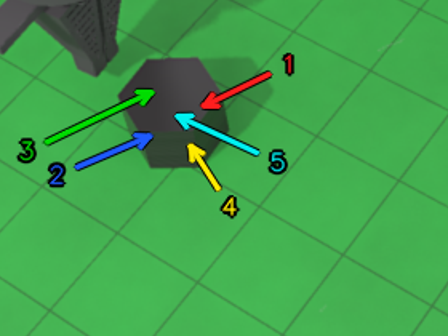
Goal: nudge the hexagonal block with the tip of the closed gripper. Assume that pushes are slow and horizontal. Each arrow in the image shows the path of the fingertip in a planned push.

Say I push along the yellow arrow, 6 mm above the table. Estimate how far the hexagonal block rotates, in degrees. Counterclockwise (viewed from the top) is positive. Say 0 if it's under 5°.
0
